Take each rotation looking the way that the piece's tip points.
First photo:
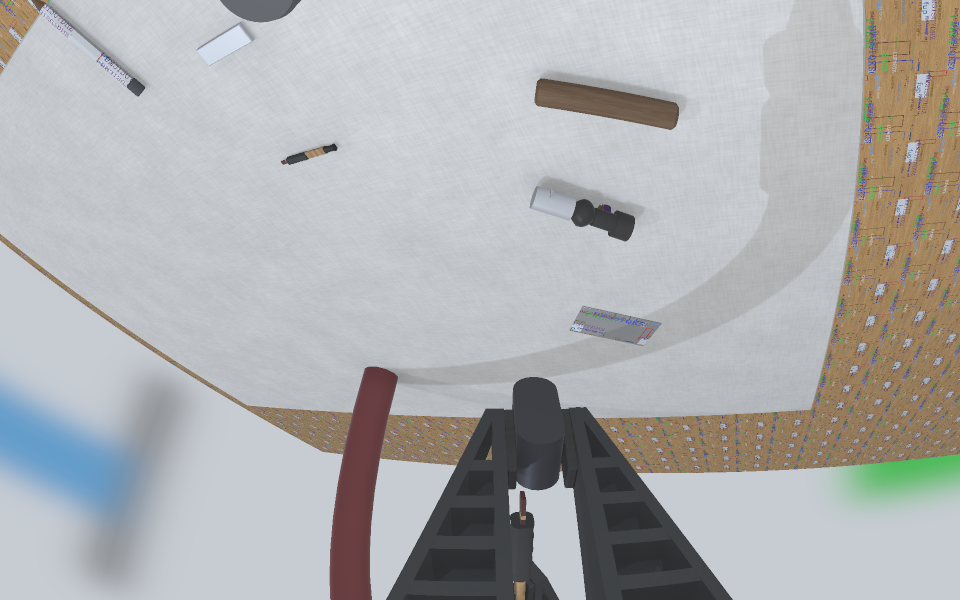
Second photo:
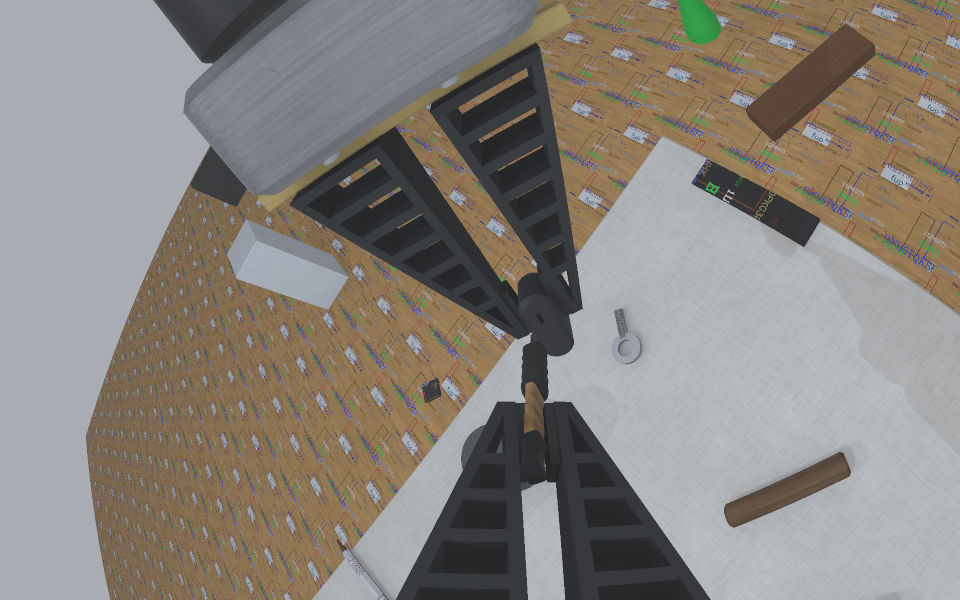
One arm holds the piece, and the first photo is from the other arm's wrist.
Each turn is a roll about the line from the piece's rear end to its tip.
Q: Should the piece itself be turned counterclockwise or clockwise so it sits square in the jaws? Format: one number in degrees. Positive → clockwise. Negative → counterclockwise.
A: 28
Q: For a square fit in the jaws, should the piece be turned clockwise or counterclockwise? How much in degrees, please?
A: 28 degrees clockwise
